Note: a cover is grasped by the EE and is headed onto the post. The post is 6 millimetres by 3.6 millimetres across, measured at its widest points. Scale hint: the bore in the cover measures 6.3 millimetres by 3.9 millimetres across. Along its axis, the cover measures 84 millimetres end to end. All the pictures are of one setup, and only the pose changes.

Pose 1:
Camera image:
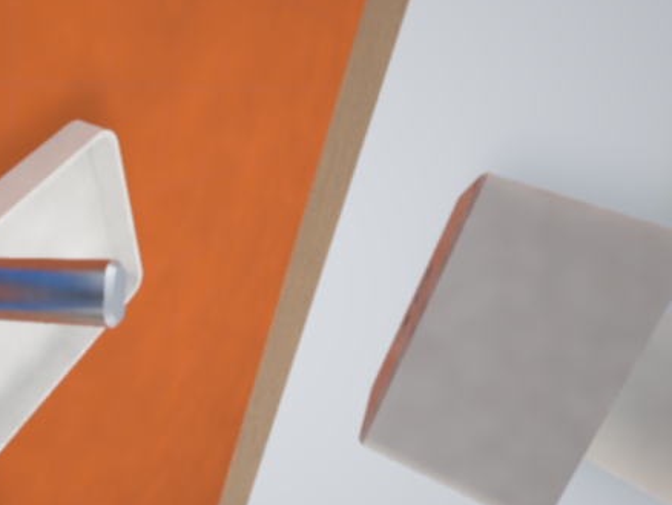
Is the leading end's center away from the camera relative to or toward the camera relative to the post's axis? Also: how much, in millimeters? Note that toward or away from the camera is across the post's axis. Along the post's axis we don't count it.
Toward, 1.2 mm
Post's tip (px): [119, 293]

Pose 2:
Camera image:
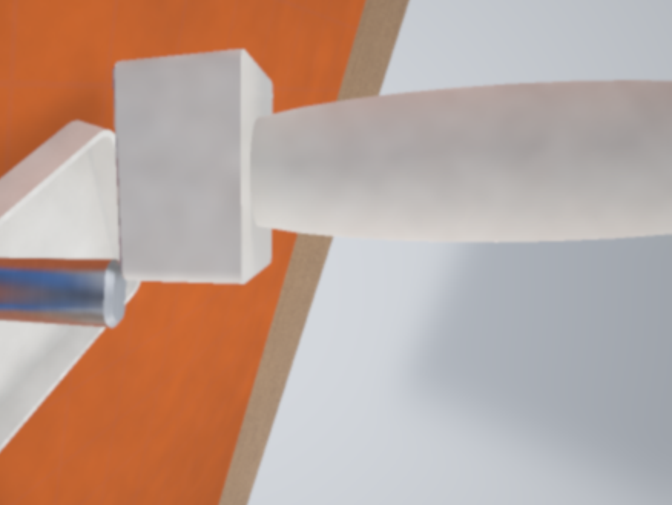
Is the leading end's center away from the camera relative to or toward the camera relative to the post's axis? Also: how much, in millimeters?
Away, 5.4 mm
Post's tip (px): [119, 293]

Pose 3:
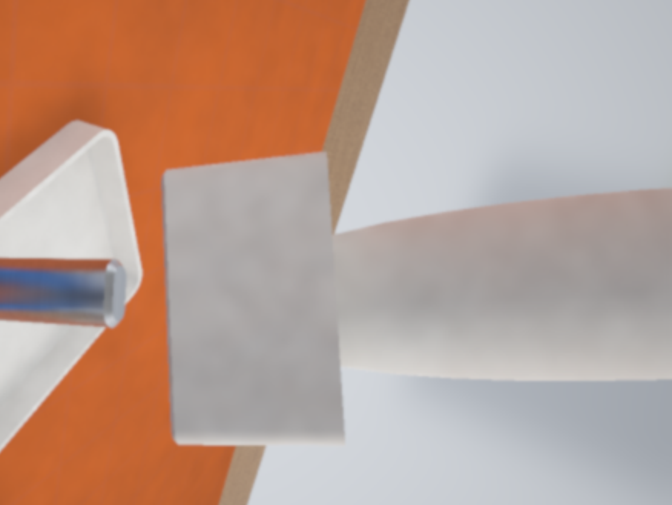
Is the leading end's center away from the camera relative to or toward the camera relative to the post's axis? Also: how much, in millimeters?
Toward, 3.6 mm
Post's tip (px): [119, 293]

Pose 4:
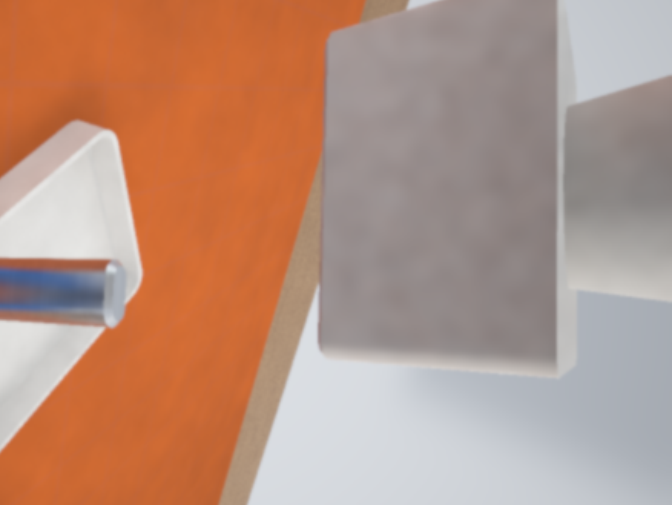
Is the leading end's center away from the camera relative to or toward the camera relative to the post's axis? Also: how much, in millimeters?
Toward, 6.3 mm
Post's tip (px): [119, 293]

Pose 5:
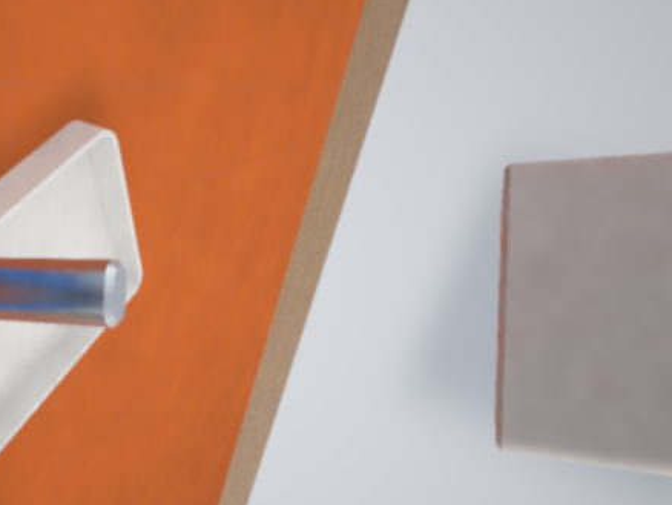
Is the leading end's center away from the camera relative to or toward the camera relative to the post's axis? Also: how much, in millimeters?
Away, 2.0 mm
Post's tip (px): [119, 293]

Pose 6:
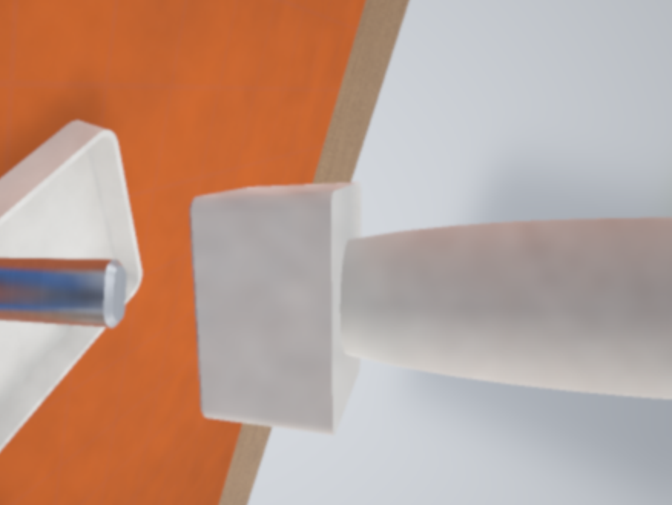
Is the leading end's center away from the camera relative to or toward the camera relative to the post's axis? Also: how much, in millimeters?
Away, 4.1 mm
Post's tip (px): [119, 293]

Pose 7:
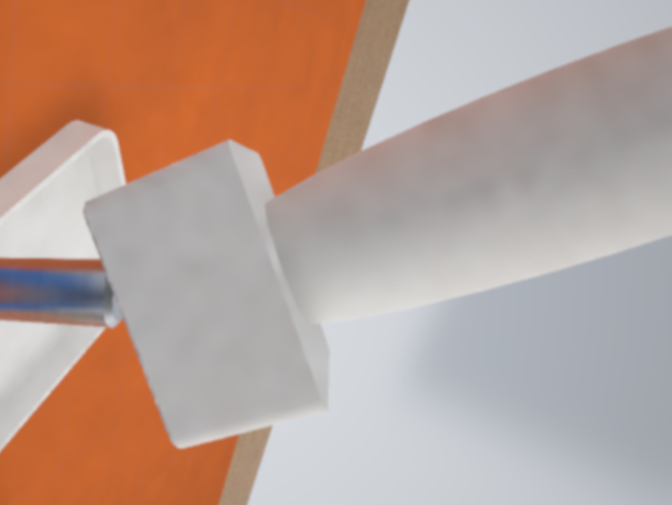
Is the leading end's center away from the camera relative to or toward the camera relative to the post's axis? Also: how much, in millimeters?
Toward, 3.4 mm
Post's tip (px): [119, 293]

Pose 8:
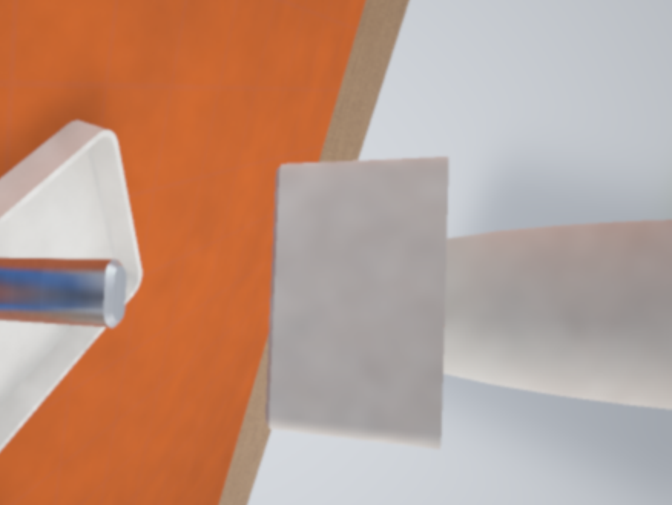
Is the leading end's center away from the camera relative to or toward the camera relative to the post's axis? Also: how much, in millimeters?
0.0 mm
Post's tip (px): [119, 293]
